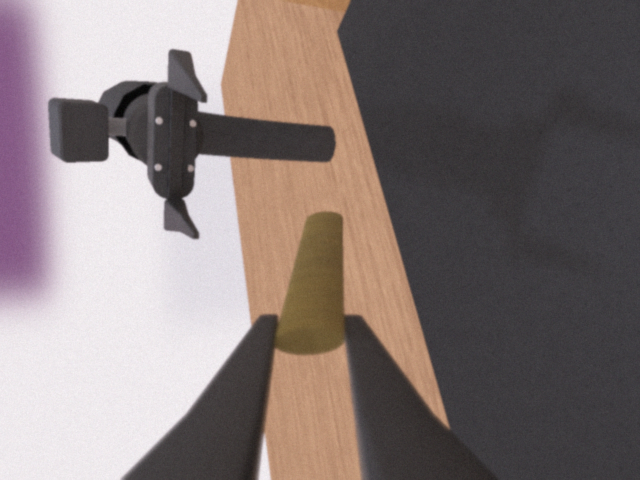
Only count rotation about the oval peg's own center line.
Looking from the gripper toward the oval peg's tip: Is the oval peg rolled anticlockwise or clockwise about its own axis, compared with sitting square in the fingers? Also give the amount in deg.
Anticlockwise, 6.9°
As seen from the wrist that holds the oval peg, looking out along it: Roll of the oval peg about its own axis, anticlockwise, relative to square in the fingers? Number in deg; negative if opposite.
6.9
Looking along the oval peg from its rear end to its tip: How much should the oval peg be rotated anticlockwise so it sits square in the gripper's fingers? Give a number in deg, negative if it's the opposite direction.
-6.9
